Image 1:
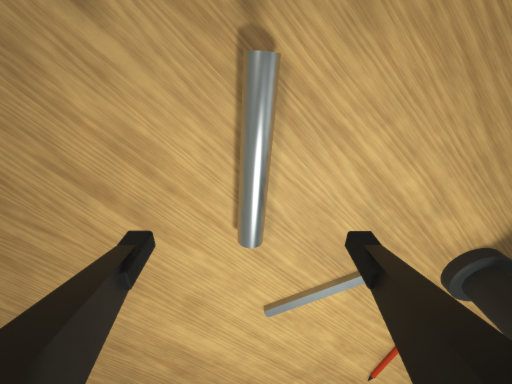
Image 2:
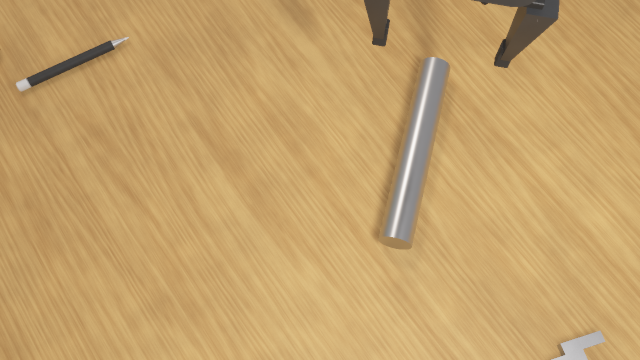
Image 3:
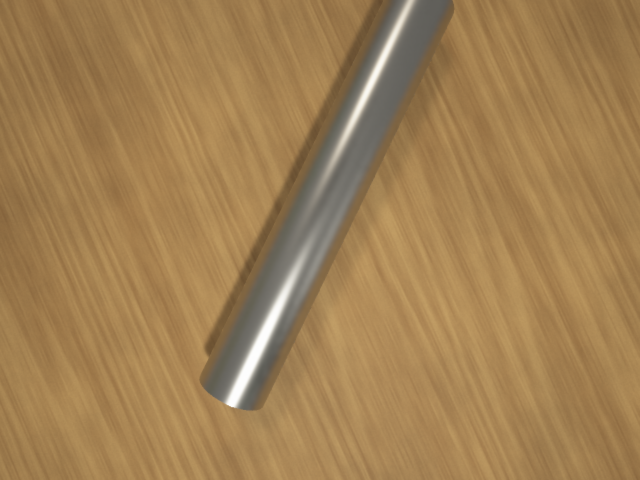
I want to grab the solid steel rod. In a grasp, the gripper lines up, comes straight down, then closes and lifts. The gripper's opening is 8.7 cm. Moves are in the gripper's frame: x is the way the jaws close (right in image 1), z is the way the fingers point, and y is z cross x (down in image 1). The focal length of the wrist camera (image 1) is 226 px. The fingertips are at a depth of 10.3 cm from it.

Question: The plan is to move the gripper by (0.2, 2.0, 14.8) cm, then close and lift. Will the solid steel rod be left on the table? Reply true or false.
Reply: false
